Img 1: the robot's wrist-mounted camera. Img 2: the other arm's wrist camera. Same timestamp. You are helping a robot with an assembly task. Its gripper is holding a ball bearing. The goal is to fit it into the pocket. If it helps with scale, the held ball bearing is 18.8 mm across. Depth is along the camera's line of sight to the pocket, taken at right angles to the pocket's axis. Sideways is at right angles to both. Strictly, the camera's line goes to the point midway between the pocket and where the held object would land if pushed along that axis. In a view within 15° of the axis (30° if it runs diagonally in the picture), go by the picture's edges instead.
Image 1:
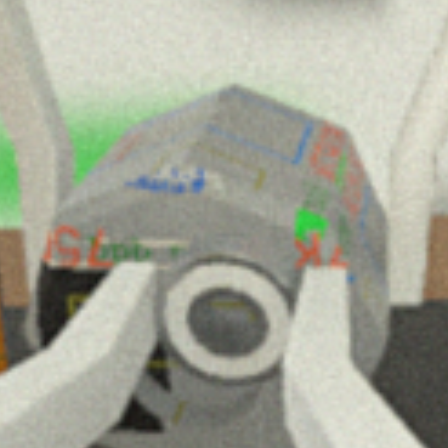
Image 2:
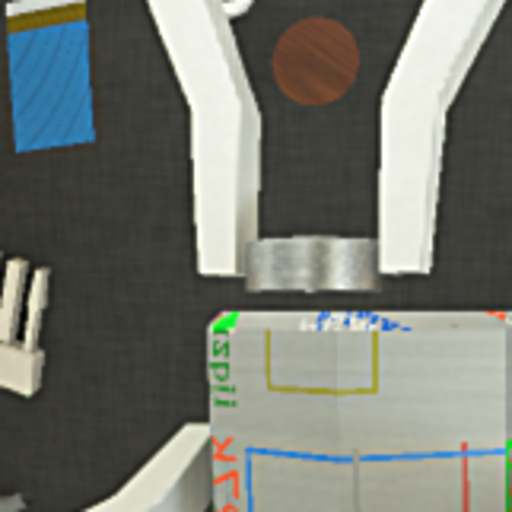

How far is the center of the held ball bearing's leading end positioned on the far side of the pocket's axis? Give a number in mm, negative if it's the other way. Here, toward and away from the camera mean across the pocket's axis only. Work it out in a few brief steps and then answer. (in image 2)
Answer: Image 2: leading end at (317, 291), pocket at (390, 311)
Image 1: leading end at (235, 299), pocket at (191, 368)
Let g be the gap along the axis, d the offset away from image 2's camera, and s the offset to the right in image 2
s ≈ -10.0 mm
In image 2 it looks 2.7 mm out along the axis: 1.0 g = 2.7
In image 1 it looks -10.4 mm out along the axis: 0.56 g + 0.67 d + 0.49 s = -10.4
Solving: g = 2.7 mm, d = -10.5 mm
Final answer: -10.5

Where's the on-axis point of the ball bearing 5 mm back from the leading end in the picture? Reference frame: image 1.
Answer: (229, 318)

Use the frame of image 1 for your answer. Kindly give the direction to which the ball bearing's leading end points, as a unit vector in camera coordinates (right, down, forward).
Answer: [-0.01, -0.32, 0.95]

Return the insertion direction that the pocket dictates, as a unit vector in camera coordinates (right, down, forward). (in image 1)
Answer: [-0.01, -0.32, 0.95]

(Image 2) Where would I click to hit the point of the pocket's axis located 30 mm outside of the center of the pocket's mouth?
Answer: (393, 104)

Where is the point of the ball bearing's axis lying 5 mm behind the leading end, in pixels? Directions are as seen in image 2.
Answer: (317, 252)

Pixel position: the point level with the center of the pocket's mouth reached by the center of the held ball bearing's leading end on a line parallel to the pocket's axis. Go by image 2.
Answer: (317, 311)

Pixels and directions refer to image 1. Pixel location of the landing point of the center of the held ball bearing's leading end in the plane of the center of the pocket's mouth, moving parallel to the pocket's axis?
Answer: (239, 290)
